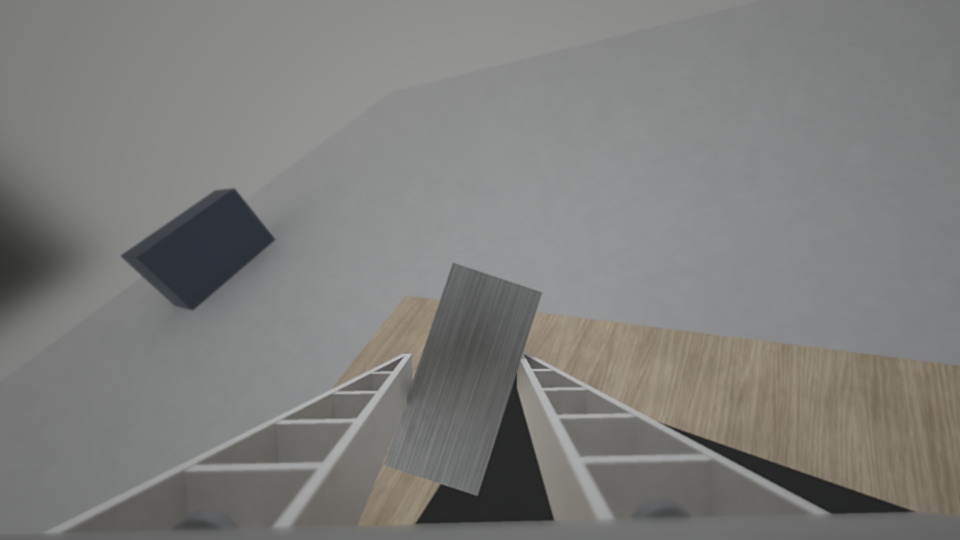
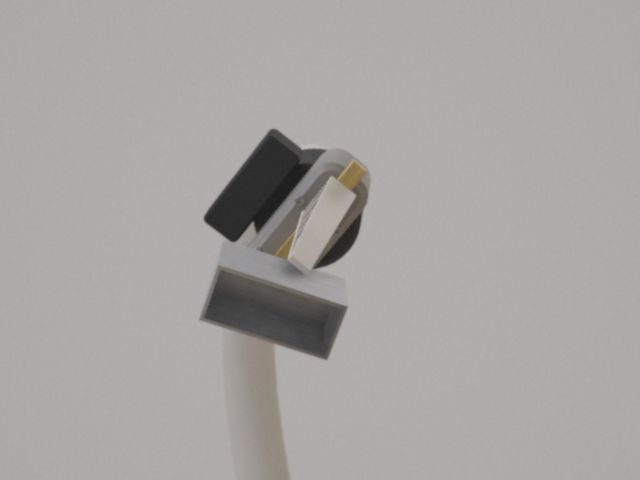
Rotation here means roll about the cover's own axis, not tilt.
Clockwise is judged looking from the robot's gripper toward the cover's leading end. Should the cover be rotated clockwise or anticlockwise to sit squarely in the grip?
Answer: anticlockwise

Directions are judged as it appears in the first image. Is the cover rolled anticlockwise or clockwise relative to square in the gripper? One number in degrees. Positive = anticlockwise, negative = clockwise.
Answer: -19
